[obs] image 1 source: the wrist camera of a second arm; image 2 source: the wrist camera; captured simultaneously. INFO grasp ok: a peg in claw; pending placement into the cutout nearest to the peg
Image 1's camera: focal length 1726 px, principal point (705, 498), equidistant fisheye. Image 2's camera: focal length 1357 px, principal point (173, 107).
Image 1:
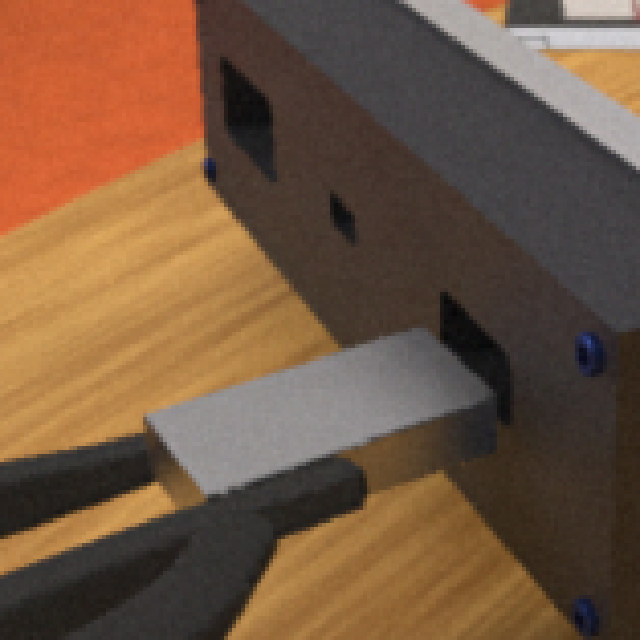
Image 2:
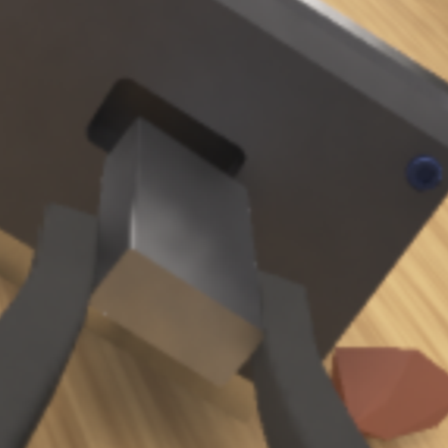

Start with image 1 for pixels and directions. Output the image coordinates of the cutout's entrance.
(474, 357)
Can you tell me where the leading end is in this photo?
(457, 387)
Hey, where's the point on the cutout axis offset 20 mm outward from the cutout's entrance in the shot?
(345, 388)
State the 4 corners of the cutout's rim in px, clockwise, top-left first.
(439, 284), (510, 355), (511, 433), (441, 358)
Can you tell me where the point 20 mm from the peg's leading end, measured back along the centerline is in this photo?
(334, 429)
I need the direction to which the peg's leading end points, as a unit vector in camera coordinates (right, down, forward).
[0.79, -0.32, 0.52]
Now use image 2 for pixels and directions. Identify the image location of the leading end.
(176, 176)
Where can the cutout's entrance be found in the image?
(165, 145)
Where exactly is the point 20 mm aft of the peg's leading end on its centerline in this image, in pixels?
(176, 234)
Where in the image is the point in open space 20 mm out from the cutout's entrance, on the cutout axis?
(152, 189)
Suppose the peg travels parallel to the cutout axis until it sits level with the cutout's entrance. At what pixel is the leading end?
(178, 167)
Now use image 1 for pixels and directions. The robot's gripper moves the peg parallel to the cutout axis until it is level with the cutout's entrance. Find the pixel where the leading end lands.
(485, 380)
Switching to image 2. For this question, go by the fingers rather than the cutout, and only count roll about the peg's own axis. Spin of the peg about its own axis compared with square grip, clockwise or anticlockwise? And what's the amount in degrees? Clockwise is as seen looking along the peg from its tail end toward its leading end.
clockwise, 16 deg
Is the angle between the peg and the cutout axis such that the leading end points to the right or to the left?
left
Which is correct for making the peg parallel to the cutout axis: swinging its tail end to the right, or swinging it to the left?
left
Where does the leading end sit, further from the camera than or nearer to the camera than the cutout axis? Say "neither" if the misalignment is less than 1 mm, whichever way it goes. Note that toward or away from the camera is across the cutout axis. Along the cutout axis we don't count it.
further
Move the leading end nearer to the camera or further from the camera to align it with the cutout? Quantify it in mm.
nearer, 3 mm
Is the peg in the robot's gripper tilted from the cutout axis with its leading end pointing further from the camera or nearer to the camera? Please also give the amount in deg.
nearer, 3 deg
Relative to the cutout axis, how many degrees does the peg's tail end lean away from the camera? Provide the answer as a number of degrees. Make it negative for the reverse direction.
3
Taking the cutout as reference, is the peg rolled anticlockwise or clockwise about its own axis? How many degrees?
clockwise, 4 deg
